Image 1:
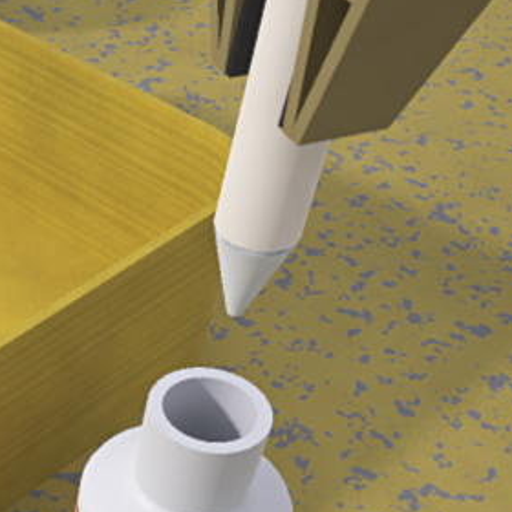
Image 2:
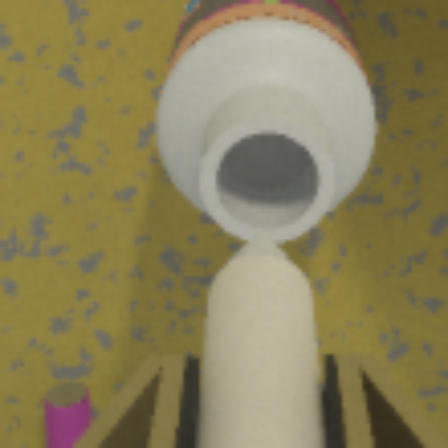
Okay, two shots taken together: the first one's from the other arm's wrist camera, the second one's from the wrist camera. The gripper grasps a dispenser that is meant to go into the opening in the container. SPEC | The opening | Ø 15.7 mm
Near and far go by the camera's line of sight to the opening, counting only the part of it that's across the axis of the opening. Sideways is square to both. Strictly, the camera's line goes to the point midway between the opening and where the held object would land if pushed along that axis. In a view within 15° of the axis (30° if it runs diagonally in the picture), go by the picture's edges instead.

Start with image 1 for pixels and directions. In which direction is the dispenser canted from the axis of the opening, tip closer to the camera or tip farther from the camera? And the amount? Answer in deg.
0.0 degrees
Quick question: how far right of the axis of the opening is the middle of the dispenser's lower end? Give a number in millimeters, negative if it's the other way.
0
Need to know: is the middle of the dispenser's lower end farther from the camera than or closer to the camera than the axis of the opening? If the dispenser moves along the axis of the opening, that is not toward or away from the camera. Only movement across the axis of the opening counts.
closer
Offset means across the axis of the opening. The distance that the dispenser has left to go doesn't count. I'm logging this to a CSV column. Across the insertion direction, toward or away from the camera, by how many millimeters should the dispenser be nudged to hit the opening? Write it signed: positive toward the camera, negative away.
-2
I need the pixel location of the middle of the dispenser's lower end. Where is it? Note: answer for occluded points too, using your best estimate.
[234, 311]
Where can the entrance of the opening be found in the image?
[209, 409]
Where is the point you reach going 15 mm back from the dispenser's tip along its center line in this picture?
[256, 231]
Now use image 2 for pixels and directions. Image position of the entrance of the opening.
[267, 181]
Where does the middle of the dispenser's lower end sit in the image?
[260, 240]
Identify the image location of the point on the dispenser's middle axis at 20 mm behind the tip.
[260, 319]
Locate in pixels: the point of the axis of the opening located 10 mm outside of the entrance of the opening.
[268, 209]
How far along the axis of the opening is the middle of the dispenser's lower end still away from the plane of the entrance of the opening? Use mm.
23 mm
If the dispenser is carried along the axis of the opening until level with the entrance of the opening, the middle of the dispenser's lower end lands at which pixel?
[259, 173]
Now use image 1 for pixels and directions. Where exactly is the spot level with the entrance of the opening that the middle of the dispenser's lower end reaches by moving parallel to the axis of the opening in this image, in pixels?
[206, 415]
